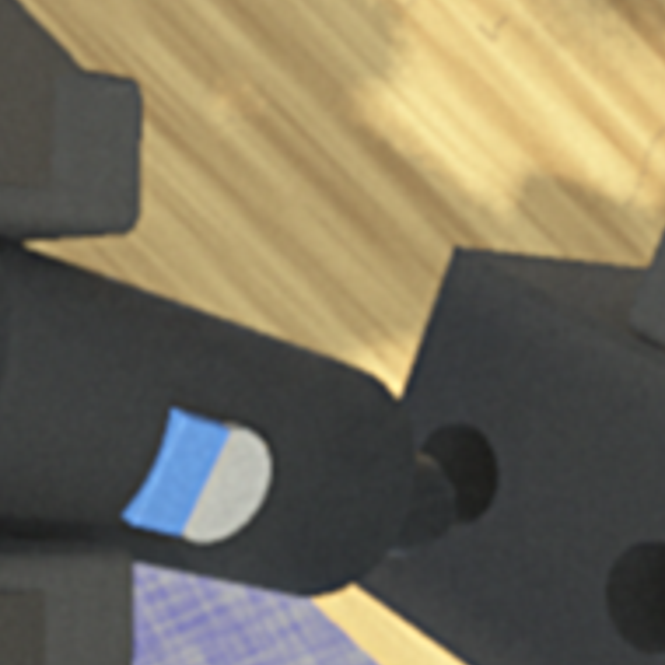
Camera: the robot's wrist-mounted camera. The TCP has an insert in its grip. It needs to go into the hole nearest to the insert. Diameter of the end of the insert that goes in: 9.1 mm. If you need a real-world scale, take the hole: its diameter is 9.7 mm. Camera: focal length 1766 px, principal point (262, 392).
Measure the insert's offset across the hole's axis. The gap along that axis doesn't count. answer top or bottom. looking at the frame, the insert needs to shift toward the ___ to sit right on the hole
top

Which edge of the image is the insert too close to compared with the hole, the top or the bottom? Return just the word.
bottom

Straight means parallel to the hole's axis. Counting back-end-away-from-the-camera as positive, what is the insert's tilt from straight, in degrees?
-2 degrees

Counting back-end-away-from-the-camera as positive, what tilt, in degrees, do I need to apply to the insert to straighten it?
2 degrees

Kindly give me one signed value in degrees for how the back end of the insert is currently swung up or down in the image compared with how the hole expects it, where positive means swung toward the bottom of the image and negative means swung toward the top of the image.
-12°

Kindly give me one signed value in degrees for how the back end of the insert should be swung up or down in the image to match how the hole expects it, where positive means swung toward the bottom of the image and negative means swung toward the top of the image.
+12°

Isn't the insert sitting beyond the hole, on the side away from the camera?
No
